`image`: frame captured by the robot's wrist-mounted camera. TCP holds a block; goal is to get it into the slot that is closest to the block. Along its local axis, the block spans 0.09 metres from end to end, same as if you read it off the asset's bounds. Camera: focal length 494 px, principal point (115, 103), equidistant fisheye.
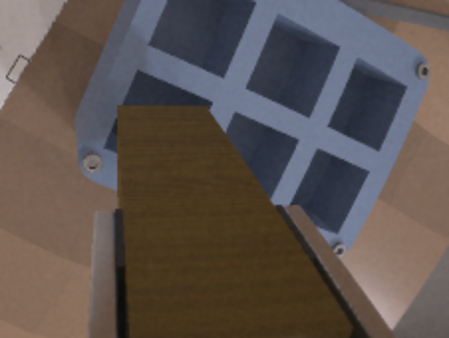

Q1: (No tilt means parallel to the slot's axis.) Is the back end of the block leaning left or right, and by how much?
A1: Left, 5°
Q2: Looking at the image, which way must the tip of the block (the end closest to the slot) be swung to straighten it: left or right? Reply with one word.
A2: left
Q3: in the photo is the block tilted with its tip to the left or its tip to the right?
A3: right
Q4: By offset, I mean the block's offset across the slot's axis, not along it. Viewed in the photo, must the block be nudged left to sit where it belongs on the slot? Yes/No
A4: No
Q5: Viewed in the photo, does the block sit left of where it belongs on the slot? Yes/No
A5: Yes
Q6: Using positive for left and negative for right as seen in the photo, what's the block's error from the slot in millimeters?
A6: +1.3 mm
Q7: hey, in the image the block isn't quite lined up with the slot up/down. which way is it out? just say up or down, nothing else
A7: down
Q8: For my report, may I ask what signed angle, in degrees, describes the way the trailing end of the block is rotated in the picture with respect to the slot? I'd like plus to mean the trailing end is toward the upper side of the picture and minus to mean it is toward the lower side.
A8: -4°
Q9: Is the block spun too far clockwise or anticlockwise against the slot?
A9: anticlockwise
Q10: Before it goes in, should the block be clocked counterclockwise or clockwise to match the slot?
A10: clockwise
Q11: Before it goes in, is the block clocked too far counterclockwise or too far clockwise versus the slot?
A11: counterclockwise
